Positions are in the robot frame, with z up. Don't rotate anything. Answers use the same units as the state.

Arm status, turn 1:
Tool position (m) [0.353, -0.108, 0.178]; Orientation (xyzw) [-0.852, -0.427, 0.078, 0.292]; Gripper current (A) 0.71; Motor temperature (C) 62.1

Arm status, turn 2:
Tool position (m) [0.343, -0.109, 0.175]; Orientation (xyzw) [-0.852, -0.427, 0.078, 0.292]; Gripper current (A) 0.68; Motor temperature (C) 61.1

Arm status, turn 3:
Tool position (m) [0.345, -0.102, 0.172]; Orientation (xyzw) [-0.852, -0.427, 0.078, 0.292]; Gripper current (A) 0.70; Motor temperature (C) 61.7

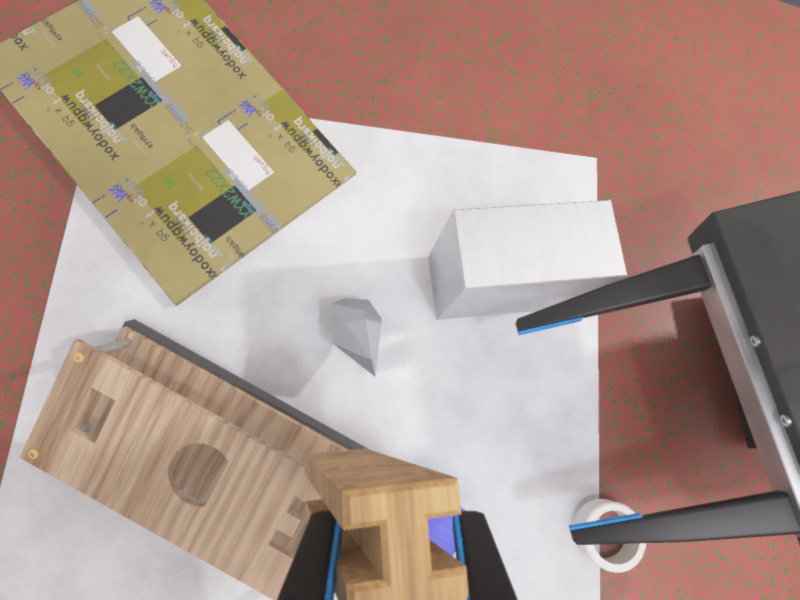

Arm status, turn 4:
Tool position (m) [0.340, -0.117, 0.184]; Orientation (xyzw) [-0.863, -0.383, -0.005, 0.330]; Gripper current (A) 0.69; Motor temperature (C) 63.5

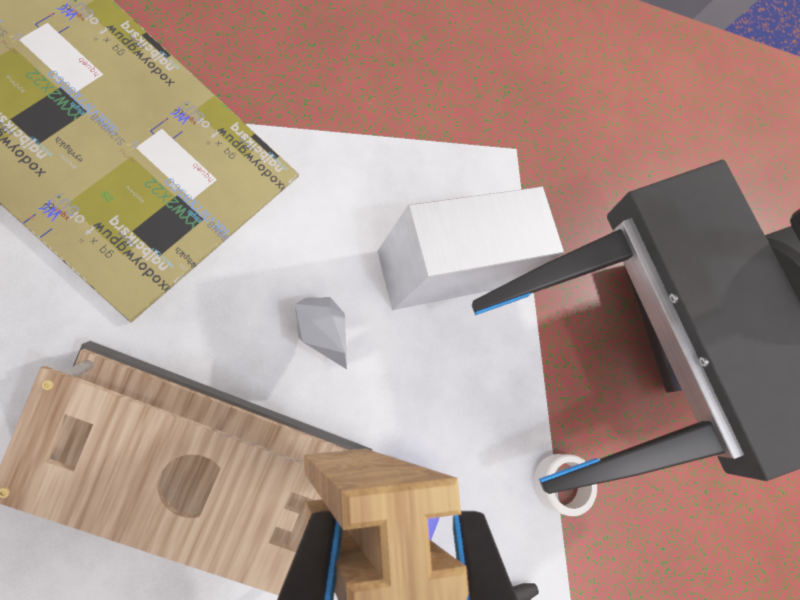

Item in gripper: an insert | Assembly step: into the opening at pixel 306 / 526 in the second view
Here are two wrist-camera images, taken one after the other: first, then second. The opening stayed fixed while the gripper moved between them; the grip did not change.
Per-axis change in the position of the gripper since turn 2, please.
[-0.003, -0.008, 0.009]
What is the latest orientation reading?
[-0.863, -0.383, -0.005, 0.330]
